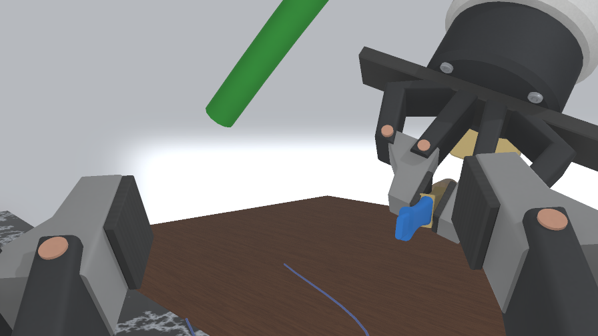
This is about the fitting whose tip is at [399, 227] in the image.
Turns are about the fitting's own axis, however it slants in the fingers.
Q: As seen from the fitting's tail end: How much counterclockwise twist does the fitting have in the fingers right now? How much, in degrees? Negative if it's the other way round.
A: -16.4
